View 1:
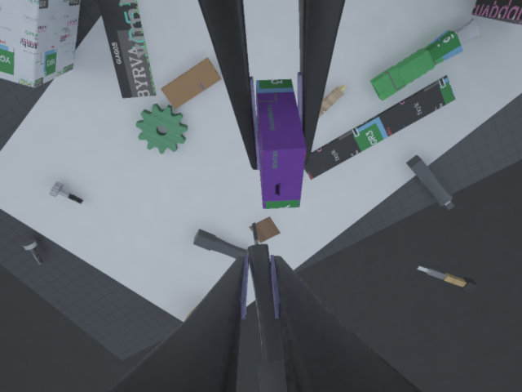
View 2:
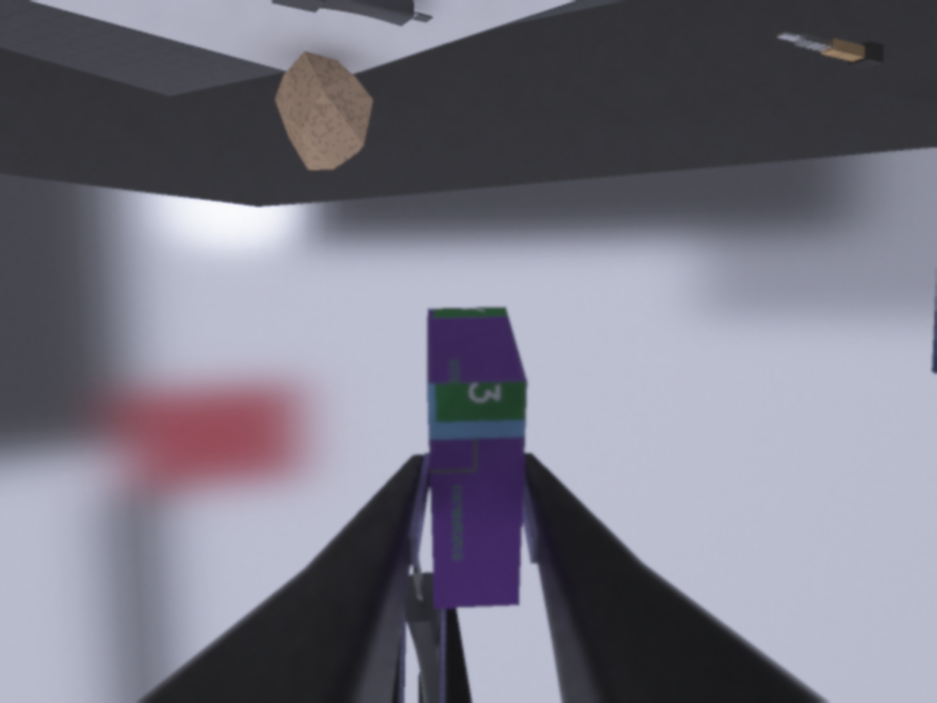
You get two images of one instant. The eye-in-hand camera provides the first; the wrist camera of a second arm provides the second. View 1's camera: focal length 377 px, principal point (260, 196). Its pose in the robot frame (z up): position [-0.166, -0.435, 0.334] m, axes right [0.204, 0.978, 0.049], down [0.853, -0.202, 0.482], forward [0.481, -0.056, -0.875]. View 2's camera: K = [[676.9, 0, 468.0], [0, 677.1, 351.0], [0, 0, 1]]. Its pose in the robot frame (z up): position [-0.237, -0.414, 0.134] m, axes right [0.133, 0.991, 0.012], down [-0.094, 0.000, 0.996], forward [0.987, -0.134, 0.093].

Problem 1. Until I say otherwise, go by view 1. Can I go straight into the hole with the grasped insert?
No. Swing the grasped insert's tail end 4° left and 8° towards the camera, pivoting on its tip. Shift the grasped insert 12 mm right and 6 mm towards the camera. Then guide it straight in.
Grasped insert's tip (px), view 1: (253, 226)
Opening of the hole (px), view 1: (277, 189)
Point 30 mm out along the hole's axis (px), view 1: (284, 247)
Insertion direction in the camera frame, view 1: [-0.06, -0.74, 0.67]
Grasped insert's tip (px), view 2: (415, 563)
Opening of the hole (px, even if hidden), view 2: (461, 536)
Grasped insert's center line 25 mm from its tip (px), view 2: (427, 626)
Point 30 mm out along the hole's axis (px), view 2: (462, 632)
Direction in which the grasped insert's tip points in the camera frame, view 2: [-0.08, -0.84, -0.54]
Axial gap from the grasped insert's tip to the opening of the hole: 14 mm
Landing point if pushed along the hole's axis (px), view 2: (413, 518)
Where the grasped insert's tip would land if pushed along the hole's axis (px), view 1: (252, 201)
